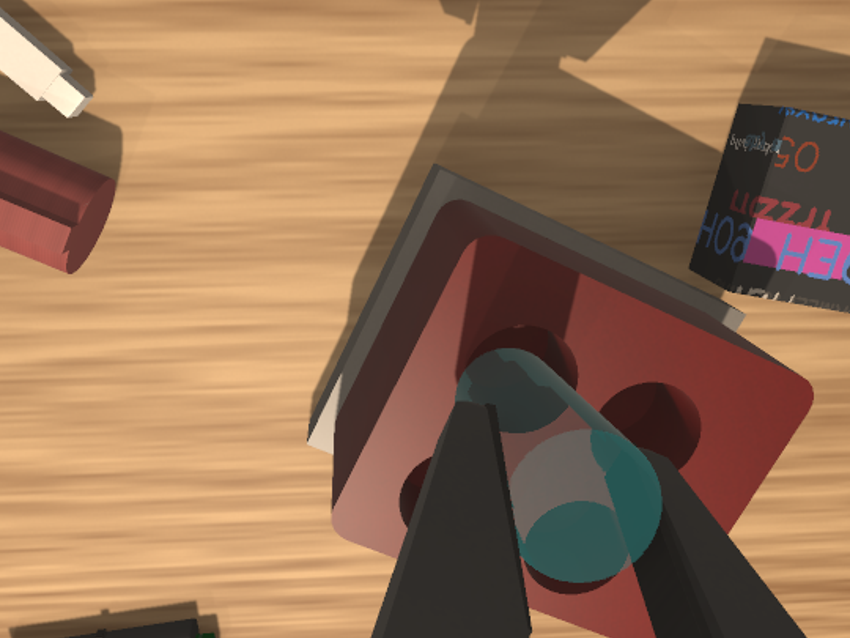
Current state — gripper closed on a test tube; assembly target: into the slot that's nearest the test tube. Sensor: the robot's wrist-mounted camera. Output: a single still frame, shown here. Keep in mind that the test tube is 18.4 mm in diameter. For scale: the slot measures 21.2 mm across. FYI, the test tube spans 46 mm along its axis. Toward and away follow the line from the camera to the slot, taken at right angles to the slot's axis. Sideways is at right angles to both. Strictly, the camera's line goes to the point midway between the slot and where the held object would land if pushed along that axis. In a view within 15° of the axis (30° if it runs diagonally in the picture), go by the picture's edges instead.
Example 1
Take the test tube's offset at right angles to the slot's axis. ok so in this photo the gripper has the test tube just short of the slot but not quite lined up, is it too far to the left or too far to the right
too far to the left
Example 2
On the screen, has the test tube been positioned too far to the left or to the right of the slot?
It has been positioned too far to the left.
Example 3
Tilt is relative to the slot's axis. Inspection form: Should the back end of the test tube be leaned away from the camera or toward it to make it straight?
The back end should be leaned 9° away from the camera.
